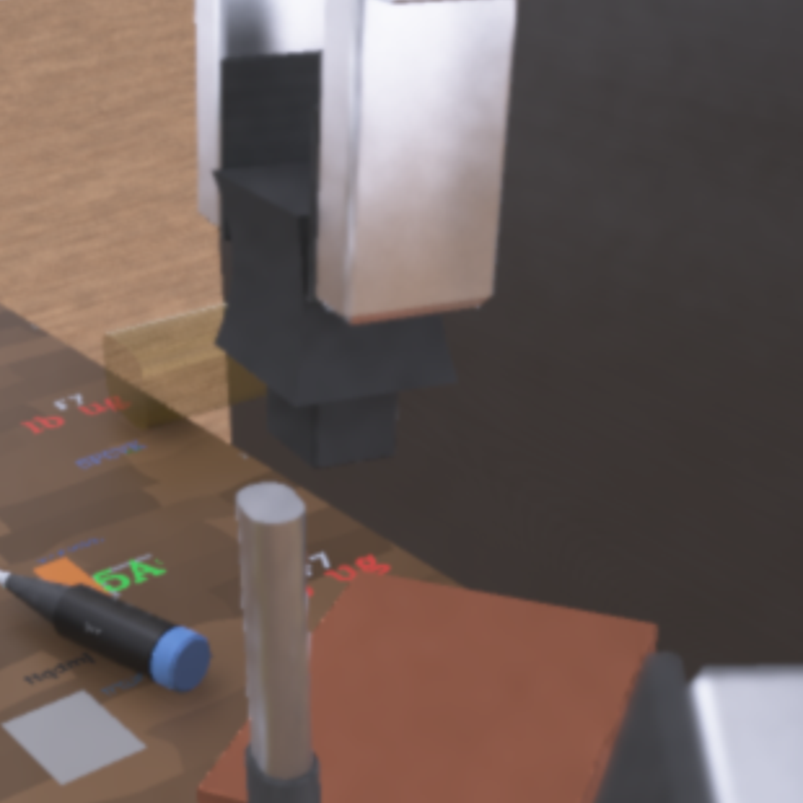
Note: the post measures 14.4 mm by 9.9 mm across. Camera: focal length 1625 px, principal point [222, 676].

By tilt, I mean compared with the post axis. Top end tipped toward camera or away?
away
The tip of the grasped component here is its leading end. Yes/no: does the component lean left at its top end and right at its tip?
no
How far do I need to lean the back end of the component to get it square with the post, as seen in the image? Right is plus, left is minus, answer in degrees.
-2°
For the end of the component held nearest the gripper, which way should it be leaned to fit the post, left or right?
left
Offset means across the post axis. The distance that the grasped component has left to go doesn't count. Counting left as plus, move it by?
10.1 mm
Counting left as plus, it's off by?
-10.1 mm
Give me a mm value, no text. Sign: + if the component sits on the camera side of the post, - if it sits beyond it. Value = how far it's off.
4.6
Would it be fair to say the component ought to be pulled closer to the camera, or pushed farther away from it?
pushed
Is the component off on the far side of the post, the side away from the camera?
No
